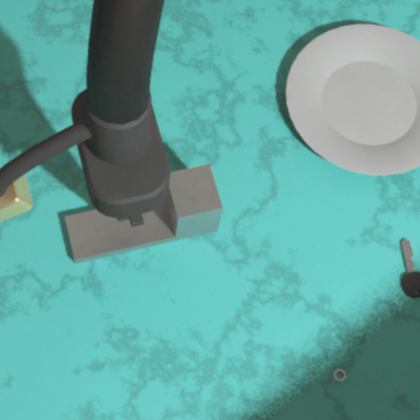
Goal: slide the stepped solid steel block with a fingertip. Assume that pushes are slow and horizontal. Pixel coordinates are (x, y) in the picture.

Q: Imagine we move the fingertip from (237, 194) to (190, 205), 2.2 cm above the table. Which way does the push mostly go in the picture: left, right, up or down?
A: left

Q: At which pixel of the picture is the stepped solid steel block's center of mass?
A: (169, 211)

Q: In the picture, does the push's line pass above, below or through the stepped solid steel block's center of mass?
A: Through it

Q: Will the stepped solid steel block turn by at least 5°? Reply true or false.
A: false
